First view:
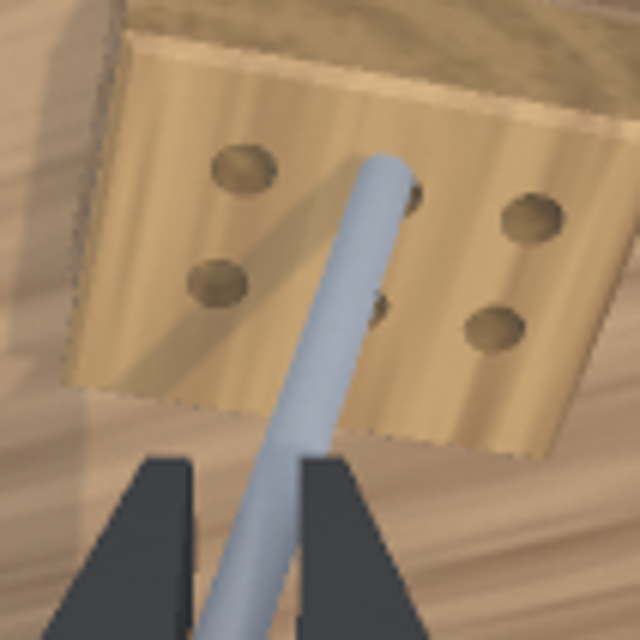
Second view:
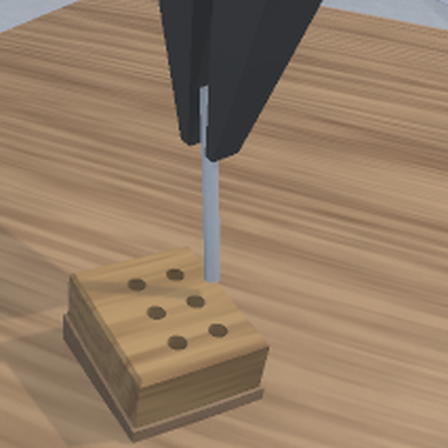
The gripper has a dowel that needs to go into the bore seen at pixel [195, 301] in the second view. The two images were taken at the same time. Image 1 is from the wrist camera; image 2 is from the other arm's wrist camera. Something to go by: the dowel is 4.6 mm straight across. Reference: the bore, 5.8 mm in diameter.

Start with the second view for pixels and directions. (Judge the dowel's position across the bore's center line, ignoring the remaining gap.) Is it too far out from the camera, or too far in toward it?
Too far out from the camera, 5 mm.

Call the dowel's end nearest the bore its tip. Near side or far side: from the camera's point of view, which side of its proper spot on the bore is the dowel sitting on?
Far side

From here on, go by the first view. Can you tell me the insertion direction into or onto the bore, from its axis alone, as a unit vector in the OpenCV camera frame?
[0.02, -0.63, 0.78]

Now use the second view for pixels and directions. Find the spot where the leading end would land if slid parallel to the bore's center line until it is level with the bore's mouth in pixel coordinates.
(209, 293)

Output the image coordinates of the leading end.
(212, 278)

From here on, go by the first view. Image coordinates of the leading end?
(386, 177)

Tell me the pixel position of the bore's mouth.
(389, 195)

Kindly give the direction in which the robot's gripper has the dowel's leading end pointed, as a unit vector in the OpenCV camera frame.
[0.24, -0.61, 0.75]

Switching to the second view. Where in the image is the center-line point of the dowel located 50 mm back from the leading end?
(209, 120)

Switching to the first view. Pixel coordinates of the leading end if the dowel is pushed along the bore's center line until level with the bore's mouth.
(384, 138)

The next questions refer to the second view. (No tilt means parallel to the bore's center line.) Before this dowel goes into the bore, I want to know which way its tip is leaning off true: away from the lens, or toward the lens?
Toward the lens

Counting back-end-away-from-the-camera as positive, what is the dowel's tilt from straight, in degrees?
8 degrees

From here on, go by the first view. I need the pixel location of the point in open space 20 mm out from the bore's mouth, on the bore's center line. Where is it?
(396, 342)

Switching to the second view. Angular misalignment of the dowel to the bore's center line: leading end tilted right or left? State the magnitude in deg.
right, 9°

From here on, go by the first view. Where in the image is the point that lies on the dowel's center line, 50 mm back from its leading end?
(238, 614)

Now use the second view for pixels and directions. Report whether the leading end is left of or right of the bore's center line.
right

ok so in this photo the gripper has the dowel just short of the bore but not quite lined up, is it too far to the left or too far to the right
too far to the right

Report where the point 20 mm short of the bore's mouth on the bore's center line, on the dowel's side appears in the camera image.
(204, 249)

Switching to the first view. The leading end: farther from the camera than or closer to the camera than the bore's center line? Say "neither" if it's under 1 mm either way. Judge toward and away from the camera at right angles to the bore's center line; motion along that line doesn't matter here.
closer

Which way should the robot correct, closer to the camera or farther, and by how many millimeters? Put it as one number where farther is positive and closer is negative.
+6 mm
